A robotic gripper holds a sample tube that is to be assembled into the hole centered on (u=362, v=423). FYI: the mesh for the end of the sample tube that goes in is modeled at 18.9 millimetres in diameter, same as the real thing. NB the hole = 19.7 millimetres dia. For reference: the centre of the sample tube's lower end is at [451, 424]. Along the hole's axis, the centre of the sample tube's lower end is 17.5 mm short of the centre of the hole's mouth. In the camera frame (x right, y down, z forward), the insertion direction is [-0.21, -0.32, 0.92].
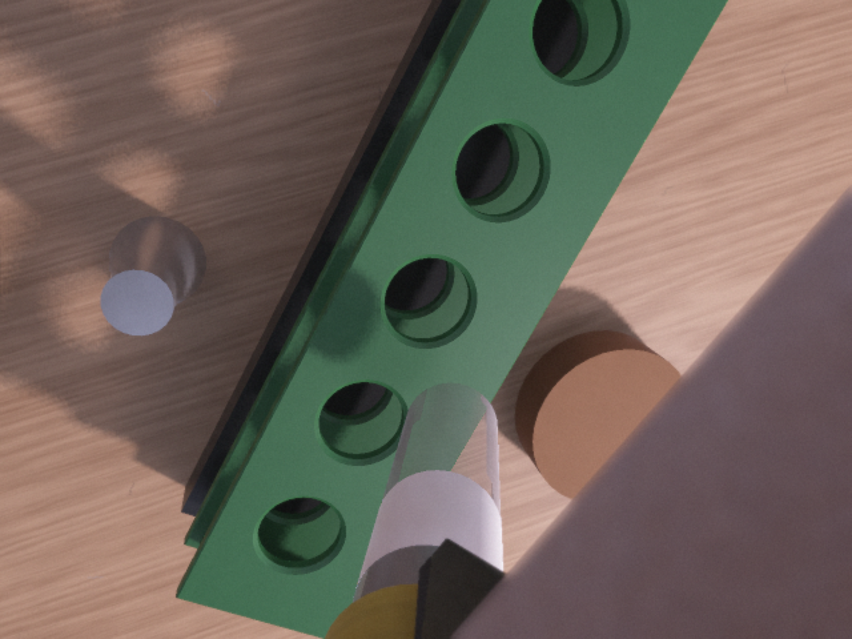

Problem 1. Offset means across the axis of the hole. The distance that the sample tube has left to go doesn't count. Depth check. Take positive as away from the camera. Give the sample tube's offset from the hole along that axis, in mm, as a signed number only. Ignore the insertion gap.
-1.1
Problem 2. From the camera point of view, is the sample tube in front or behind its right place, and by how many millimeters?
In front, 1.1 mm
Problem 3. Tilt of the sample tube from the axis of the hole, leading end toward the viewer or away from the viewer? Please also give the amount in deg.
11° away
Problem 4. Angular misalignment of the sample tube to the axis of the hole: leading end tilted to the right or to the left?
right
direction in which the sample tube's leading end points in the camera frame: [0.08, -0.24, 0.97]
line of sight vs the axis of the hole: 28°
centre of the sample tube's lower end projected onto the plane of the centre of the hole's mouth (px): [432, 389]
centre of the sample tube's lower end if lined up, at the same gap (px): [373, 462]
